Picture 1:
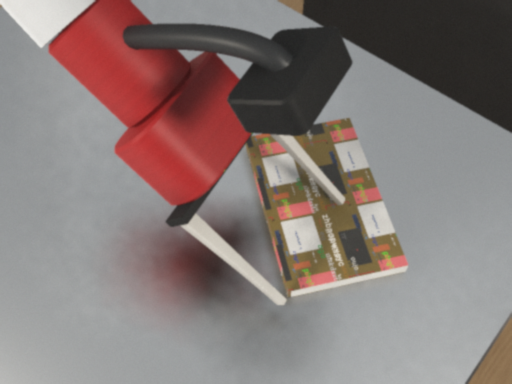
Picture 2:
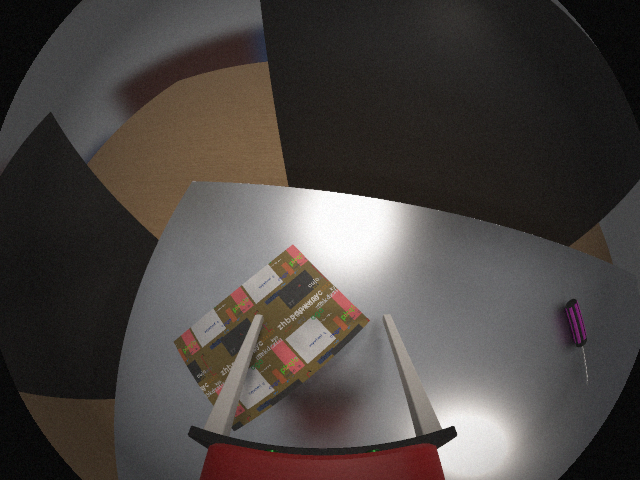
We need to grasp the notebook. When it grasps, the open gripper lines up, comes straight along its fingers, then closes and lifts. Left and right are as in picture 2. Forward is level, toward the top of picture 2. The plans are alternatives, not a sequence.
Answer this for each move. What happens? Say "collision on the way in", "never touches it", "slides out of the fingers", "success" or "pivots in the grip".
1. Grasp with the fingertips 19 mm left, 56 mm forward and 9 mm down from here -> slides out of the fingers
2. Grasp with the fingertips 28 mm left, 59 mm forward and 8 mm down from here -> slides out of the fingers
